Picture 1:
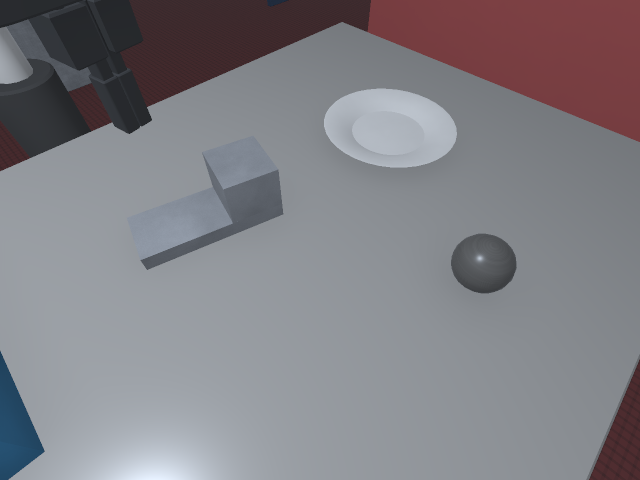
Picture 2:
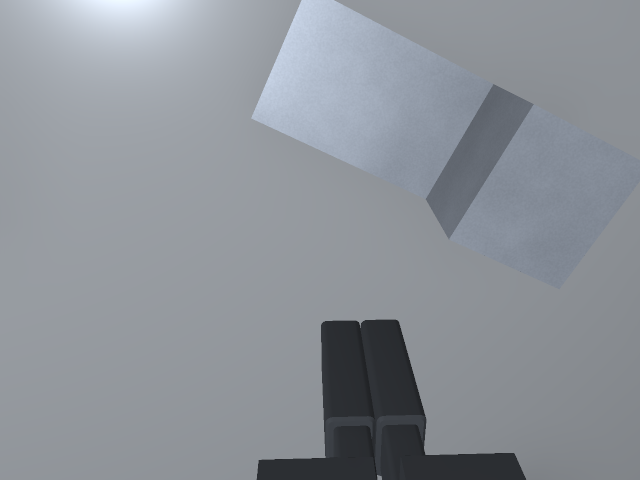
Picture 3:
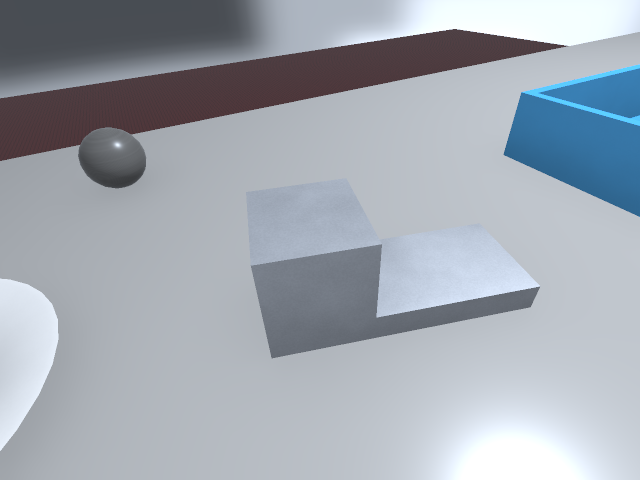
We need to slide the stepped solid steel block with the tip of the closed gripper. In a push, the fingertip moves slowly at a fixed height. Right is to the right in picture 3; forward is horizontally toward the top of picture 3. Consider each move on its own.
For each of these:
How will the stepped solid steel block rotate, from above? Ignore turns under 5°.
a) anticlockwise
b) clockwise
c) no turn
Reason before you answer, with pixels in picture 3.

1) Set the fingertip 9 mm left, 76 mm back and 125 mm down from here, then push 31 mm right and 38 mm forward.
Center of mass: (350, 268)
Path: (421, 344) to (465, 279)
Looking along the push, its line passes 43 mm right of the center of mass.
Pushing on the right turns it counterclockwise.
Answer: a

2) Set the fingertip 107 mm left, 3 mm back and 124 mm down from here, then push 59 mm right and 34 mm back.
Center of mass: (350, 268)
Path: (227, 244) to (328, 281)
Looking along the push, its line passes 1 mm right of the center of mass.
The fingertip meets that side 49° from head-on, so it slides along it, and the force ends up right of the center of mass.
That turns it counterclockwise.
Answer: a

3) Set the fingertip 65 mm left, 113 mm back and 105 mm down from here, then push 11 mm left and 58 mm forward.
Center of mass: (350, 268)
Path: (275, 410) to (262, 281)
Looking along the push, its line passes 42 mm left of the center of mass.
Pushing on the left turns it clockwise.
Answer: b

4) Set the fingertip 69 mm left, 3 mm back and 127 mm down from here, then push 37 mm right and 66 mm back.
Center of mass: (350, 268)
Path: (292, 244) to (366, 334)
Looking along the push, its line passes 8 mm right of the center of mass.
Pushing on the right turns it counterclockwise.
Answer: a

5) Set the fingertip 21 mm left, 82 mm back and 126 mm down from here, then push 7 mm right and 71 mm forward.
Center of mass: (350, 268)
Path: (394, 357) to (386, 248)
Looking along the push, its line passes 20 mm right of the center of mass.
Pushing on the right turns it counterclockwise.
Answer: a

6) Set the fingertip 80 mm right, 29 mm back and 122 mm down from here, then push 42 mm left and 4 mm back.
Center of mass: (350, 268)
Path: (574, 259) to (494, 266)
Looking along the push, its line passes 2 mm right of the center of mass.
That leaves almost no lever to turn it.
Answer: c
